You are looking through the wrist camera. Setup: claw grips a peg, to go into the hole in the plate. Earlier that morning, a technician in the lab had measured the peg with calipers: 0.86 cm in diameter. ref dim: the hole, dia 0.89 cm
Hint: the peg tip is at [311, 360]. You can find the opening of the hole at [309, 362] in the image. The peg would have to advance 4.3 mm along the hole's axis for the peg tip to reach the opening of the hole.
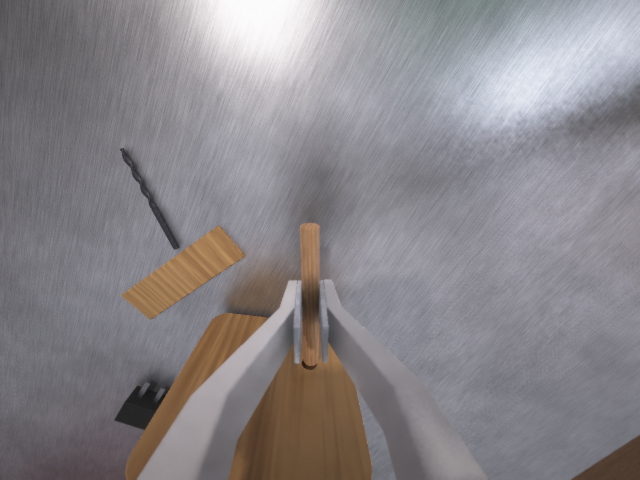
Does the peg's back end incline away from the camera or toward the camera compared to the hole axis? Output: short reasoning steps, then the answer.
If it were straight, the peg would be seen about 42° from end-on
It's seen about 40° from end-on
Its back end leans 42 - 40 = 2° toward the camera, so its tip points away from the camera
Answer: toward
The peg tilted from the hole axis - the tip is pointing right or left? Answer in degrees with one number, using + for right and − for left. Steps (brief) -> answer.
Tip at [311, 360]
50 mm back along its center line: [310, 284]
If it were straight, that would be at [328, 284]
The difference has a component of 17.8 px left
At about 2.05 px/mm, that's 17.8 / 2.05 = 8.7 mm
Its back end leans asin(8.7 / 50) = 10° that way, so its tip points right
Answer: 10
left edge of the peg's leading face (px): [304, 359]
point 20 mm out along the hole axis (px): [315, 335]
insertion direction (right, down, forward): [-0.19, 0.92, 0.33]
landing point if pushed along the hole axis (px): [309, 365]
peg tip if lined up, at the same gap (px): [310, 356]
